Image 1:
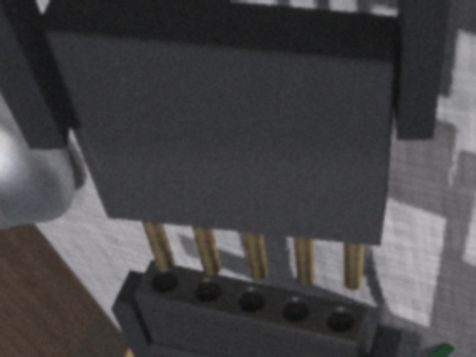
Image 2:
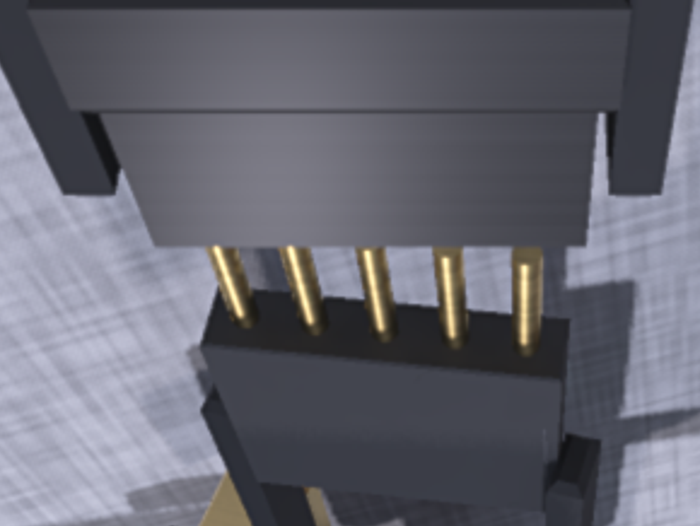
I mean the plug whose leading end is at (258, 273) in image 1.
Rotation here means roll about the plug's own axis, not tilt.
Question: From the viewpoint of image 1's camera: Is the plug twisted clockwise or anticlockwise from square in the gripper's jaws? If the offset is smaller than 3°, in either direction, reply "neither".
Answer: Clockwise
